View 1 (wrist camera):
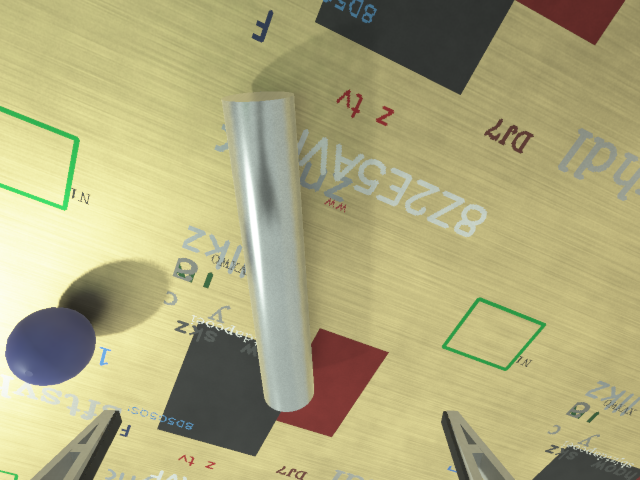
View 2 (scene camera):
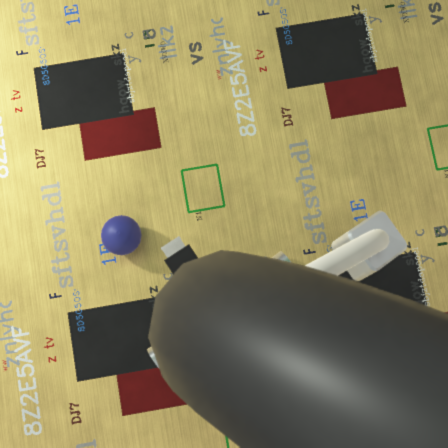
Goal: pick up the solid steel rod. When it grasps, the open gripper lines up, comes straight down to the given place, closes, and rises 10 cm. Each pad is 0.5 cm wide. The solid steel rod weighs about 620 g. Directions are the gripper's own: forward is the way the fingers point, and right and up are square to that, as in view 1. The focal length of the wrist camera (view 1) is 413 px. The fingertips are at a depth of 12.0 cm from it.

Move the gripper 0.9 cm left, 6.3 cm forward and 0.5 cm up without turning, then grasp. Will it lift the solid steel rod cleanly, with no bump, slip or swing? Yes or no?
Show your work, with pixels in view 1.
Open fingertips: (161, 283) and (382, 284)
Their height above the table: 2.4 cm
Way in: clear.
The fingers overlap it by 0.2 cm from their tips.
They meet a corner or a slope.
That's too steep for friction to hold.
Answer: No
